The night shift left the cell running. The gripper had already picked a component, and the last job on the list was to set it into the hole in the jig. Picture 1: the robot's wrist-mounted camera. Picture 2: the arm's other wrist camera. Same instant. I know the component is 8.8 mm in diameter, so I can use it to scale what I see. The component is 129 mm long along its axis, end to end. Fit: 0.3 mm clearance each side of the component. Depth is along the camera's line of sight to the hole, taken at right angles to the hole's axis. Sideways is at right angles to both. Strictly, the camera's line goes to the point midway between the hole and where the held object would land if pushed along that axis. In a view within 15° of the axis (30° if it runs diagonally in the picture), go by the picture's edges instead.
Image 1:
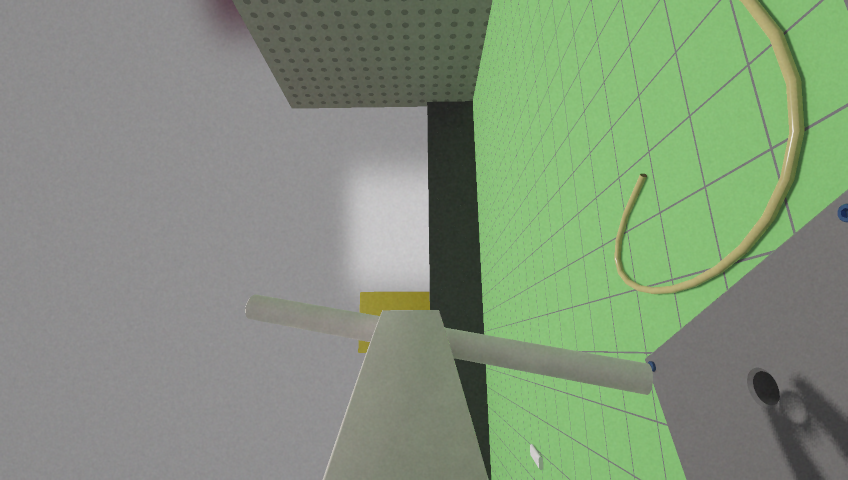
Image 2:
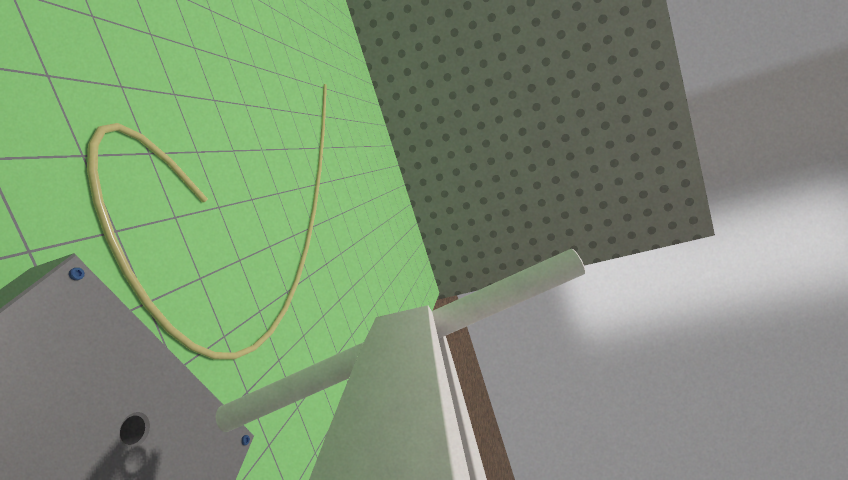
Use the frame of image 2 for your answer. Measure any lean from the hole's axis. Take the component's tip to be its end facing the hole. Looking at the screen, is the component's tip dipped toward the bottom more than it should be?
Yes

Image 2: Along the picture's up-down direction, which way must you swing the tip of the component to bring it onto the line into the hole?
Upward

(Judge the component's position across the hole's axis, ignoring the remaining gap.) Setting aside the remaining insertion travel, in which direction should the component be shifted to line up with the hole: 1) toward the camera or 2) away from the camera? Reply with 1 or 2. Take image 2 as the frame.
1

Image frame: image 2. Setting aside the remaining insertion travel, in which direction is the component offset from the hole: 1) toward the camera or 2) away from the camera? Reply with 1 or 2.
2

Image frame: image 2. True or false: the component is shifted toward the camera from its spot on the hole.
False

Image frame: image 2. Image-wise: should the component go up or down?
Up

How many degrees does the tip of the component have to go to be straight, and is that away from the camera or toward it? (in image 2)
5°, away from the camera

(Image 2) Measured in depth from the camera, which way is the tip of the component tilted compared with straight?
Toward the camera
